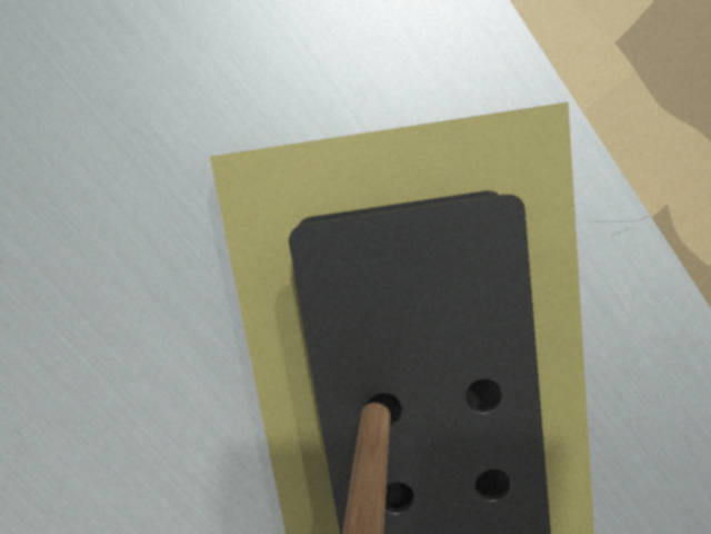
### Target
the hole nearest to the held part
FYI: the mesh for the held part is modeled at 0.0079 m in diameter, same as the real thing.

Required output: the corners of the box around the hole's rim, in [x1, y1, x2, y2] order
[366, 393, 401, 426]

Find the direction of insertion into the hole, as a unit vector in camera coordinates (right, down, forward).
[-0.01, -0.20, 0.98]

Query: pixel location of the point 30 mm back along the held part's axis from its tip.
(367, 495)

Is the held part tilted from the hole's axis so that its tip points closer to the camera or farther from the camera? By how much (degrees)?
closer, 5°

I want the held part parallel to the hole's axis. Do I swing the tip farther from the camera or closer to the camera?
farther

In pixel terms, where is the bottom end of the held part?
(375, 414)

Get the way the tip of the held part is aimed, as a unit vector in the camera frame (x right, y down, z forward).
[0.10, -0.30, 0.95]

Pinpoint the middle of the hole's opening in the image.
(384, 410)

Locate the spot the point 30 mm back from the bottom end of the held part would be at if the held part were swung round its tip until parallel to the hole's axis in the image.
(381, 483)

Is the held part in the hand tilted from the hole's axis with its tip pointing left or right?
right

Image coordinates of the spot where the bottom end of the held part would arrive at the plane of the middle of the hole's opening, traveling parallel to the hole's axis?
(375, 409)
